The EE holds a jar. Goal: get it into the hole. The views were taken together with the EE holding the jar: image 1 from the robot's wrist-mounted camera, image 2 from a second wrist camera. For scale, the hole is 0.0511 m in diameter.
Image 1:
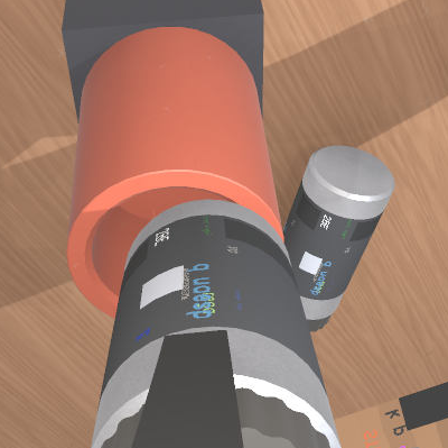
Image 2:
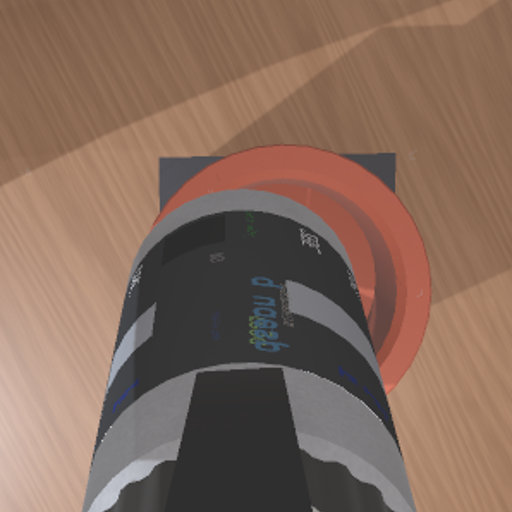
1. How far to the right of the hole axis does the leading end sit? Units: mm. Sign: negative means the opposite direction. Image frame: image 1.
9

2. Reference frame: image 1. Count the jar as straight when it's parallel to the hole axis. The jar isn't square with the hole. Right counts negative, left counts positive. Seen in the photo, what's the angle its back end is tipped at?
2°

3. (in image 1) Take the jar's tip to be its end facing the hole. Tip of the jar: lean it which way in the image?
Left

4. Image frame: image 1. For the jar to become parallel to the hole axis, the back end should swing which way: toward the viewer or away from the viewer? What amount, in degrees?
away, 20°

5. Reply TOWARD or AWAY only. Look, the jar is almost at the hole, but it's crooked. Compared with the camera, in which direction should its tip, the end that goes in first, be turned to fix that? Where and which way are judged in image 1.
TOWARD
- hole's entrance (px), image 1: (175, 259)
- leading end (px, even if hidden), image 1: (207, 276)
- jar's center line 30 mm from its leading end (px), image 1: (209, 323)
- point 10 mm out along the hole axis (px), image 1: (176, 282)
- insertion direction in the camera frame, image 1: [-0.01, -0.73, 0.68]
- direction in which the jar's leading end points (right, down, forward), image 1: [0.04, -0.45, 0.89]
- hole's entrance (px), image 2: (282, 293)
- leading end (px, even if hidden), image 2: (240, 294)
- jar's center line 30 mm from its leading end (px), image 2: (242, 358)
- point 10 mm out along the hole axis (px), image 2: (283, 296)
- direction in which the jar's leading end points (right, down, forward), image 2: [0.04, -0.45, 0.89]
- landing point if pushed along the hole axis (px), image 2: (241, 291)
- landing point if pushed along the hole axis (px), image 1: (205, 258)
